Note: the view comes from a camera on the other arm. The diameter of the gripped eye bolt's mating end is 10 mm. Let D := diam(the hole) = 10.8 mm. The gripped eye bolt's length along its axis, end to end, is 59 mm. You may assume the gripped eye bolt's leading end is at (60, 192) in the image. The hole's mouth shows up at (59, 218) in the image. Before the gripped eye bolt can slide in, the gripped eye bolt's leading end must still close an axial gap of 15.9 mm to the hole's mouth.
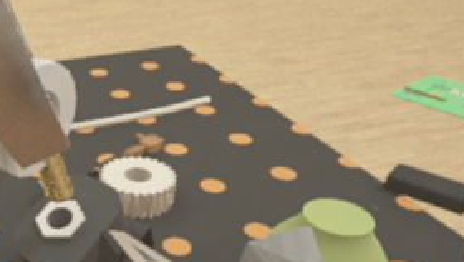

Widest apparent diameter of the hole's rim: 28 px
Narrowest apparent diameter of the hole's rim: 21 px
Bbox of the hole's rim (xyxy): [46, 207, 73, 229]
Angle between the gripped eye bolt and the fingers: 7°
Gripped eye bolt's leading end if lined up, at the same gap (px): (49, 193)
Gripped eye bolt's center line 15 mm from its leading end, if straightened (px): (50, 166)
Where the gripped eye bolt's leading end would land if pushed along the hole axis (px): (69, 217)
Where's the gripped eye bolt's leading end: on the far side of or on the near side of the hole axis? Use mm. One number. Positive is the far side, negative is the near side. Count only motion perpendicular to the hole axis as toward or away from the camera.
-1.7
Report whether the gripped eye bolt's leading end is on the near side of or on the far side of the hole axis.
Near side
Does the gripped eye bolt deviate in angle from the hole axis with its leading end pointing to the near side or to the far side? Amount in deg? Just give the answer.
Far side, 3°
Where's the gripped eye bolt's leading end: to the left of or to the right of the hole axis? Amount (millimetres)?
Right, 3.7 mm
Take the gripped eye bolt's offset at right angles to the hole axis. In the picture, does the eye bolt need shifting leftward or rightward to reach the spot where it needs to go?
It needs shifting leftward.
